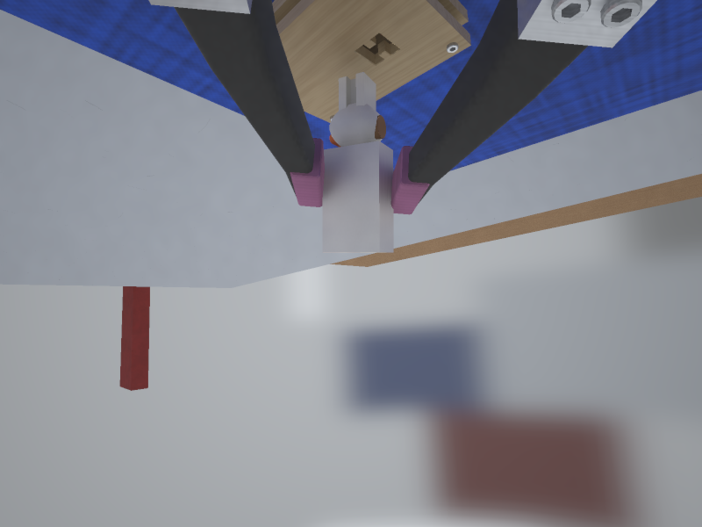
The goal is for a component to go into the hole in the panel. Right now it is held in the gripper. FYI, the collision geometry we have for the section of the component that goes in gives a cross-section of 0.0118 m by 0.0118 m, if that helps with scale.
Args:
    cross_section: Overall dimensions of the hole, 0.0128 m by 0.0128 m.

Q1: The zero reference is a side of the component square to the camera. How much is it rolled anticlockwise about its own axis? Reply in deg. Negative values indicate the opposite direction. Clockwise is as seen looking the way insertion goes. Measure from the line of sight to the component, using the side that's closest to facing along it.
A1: 27
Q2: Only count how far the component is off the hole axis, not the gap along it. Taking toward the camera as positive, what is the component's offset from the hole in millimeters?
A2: -7.1 mm
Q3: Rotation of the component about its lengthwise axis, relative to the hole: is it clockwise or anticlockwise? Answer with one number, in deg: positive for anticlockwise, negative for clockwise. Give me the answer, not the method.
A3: -16
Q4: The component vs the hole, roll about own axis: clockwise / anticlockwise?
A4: Clockwise
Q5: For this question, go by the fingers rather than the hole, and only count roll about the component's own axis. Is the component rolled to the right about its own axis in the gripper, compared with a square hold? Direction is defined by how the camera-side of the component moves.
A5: No
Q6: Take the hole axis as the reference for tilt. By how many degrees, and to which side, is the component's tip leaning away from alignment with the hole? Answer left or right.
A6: 4 degrees, right
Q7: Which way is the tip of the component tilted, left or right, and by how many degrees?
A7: Right, 4 degrees
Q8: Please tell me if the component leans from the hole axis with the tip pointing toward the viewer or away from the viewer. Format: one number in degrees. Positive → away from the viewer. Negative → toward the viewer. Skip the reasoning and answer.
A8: -9
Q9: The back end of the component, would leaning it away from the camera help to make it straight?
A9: No
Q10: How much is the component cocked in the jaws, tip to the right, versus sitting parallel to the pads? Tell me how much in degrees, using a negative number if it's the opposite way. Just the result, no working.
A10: -5
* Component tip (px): (357, 80)
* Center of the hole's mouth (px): (377, 50)
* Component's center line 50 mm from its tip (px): (357, 199)
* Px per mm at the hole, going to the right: 2.5
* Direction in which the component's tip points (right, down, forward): [0.00, -1.00, -0.01]
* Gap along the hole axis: 7.5 mm
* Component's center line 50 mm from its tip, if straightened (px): (365, 194)
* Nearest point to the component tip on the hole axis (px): (378, 67)
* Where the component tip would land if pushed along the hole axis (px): (356, 64)
